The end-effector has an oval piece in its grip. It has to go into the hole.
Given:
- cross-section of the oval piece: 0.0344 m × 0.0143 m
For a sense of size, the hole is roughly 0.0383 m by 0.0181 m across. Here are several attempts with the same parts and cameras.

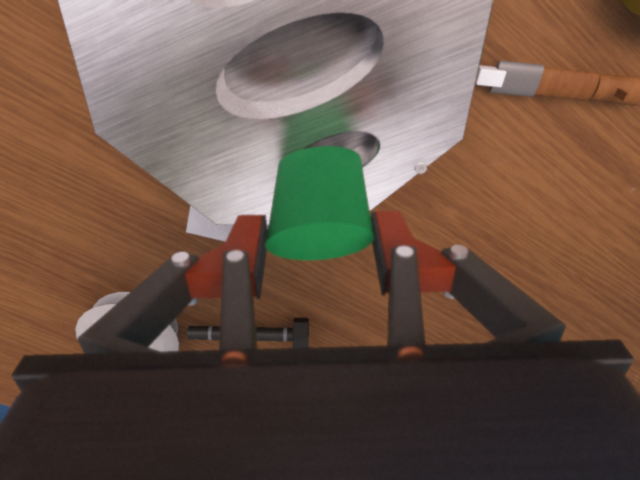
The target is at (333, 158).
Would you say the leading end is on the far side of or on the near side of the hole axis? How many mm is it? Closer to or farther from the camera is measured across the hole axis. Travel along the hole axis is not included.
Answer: 1.4 mm to the far side
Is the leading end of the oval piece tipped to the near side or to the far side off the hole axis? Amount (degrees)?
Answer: 0 degrees

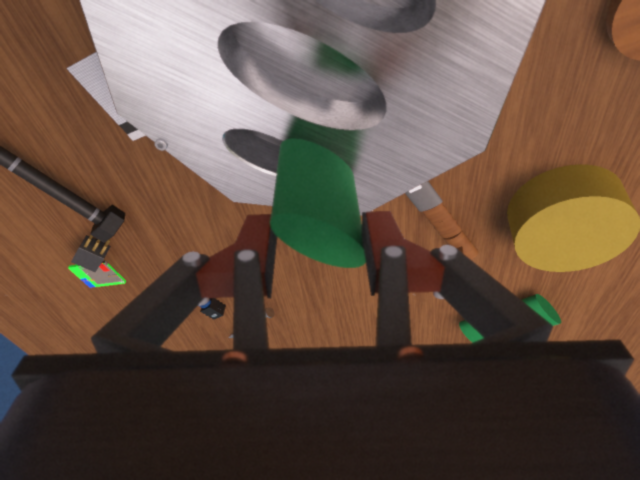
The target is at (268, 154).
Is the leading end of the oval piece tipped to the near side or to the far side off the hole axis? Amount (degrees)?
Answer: 14 degrees to the far side

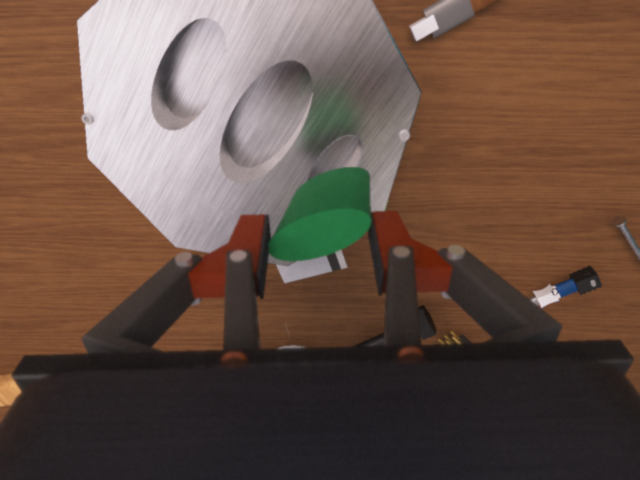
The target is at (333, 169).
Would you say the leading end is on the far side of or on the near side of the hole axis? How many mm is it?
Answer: 3.7 mm to the near side
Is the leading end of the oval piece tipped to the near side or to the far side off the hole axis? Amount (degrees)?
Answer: 10 degrees to the far side
